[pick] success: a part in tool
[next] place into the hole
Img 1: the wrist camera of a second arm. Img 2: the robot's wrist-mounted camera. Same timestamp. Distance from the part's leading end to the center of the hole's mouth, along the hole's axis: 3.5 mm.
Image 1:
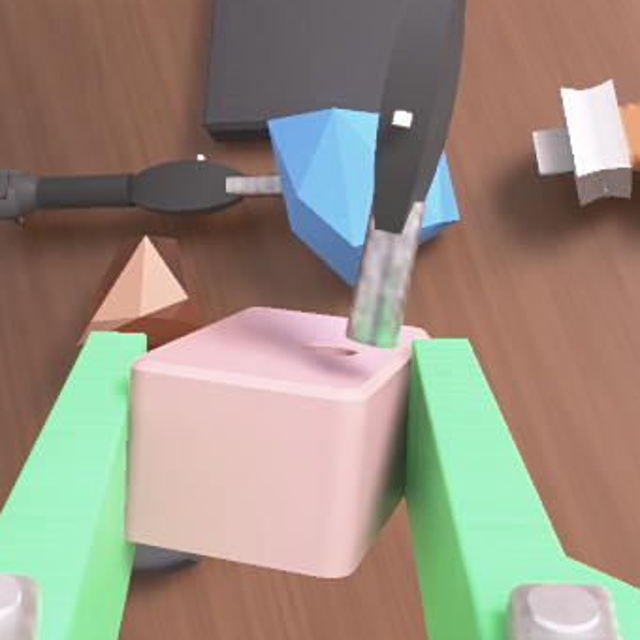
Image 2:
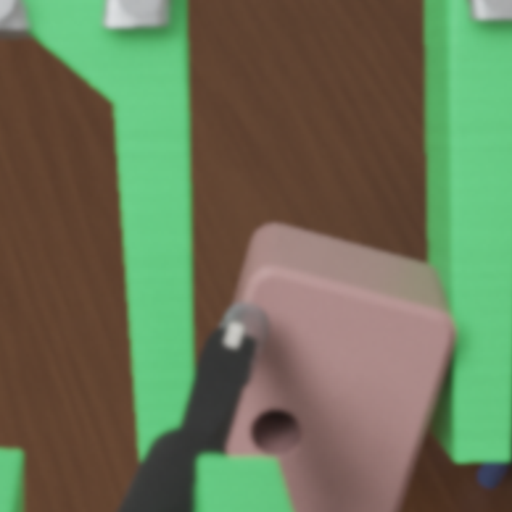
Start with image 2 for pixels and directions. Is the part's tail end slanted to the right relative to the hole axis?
no
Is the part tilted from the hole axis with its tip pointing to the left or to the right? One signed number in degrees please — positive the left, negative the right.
-6.5
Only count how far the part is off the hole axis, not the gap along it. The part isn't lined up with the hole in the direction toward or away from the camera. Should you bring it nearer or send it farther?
Farther
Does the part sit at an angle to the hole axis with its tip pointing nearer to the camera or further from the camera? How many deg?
0.7° nearer
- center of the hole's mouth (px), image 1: [330, 349]
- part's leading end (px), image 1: [370, 341]
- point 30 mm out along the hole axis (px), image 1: [356, 49]
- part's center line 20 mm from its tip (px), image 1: [415, 121]
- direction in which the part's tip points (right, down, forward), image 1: [-0.20, 0.98, 0.00]
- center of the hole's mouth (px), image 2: [275, 433]
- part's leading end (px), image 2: [246, 323]
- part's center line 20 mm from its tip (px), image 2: [215, 399]
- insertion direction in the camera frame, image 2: [0.08, -0.25, 0.96]
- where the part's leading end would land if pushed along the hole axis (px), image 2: [247, 311]
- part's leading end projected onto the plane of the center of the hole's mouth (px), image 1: [367, 381]
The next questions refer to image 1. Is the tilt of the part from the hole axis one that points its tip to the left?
yes
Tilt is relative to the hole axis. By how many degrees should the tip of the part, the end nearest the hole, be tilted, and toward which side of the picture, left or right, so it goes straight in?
6.5° to the right
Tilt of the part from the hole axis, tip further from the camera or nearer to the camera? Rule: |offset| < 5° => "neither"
neither
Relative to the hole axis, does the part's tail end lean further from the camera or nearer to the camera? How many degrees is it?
0.8° further
